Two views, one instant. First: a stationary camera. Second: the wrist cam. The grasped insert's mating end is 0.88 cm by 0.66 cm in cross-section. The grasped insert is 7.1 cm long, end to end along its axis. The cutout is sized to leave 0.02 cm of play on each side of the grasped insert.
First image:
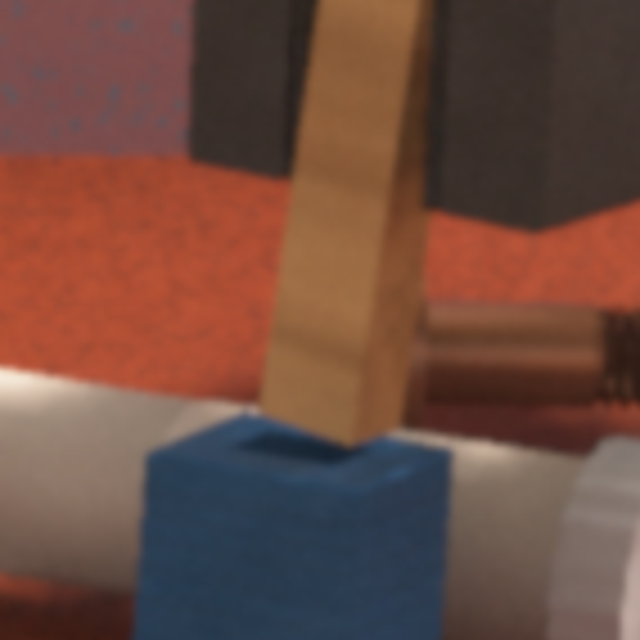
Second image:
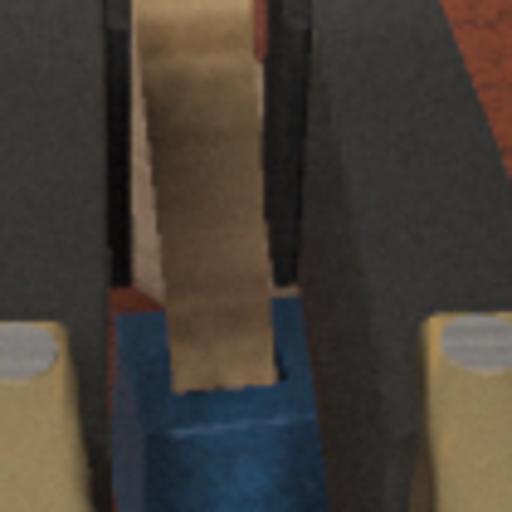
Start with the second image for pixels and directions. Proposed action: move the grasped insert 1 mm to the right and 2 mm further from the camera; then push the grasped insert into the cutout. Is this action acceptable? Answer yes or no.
No. Tilt the grasped insert's top 6° to the right, pivoting on its tip. Roll it 9° anticlockwise, as seen from its top. Then make that move, and push it straight in.
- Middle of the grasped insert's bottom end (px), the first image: (328, 422)
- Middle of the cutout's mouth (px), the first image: (300, 448)
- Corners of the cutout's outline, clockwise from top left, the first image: (227, 447), (268, 430), (372, 449), (333, 466)
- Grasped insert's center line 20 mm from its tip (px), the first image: (366, 176)
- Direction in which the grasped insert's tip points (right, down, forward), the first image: [-0.09, 0.92, 0.38]
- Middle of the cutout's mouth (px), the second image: (230, 361)
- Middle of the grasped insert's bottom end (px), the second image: (222, 362)
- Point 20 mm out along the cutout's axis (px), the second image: (240, 185)
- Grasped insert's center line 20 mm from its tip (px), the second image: (207, 183)
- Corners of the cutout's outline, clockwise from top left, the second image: (173, 341), (271, 330), (289, 380), (188, 393)
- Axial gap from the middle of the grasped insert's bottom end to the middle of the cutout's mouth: 2 mm
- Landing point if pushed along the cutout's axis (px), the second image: (221, 378)
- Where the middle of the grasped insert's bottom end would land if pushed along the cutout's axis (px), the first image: (326, 445)

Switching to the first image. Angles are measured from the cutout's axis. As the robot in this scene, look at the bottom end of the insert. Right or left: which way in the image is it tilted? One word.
left

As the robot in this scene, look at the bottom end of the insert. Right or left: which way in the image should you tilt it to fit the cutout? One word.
right

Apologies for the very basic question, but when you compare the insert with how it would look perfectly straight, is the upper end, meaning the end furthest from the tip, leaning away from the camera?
No
